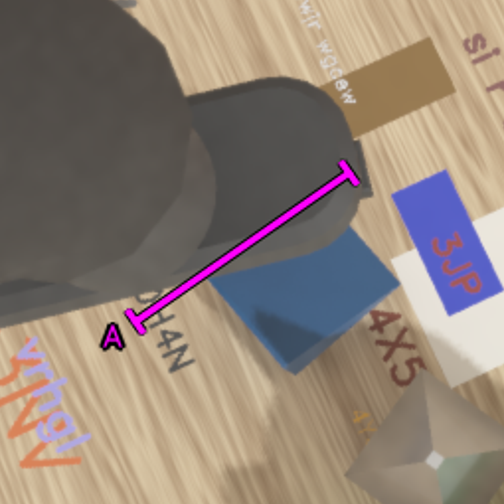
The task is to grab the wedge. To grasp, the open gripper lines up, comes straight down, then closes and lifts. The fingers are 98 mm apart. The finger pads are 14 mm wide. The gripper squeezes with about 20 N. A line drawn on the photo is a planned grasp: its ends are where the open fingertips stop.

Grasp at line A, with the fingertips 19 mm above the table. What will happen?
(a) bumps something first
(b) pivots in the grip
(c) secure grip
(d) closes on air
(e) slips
e
